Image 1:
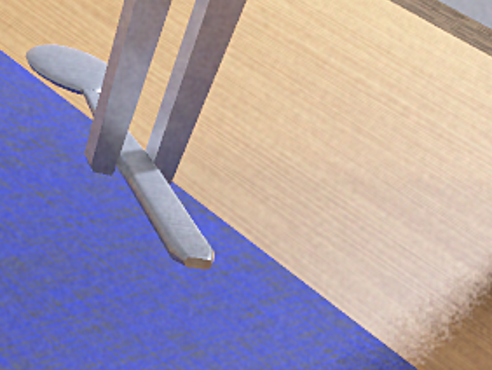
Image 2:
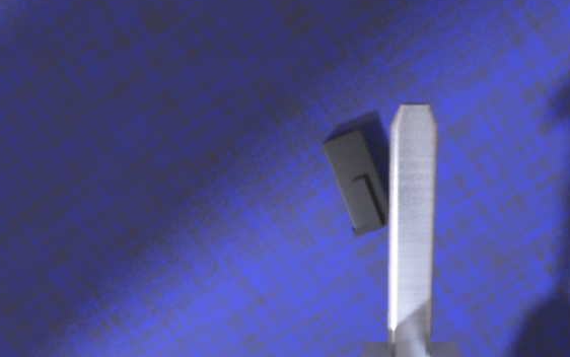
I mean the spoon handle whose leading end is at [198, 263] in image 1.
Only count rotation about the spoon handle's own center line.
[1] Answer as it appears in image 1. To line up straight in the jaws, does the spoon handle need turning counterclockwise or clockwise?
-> Clockwise
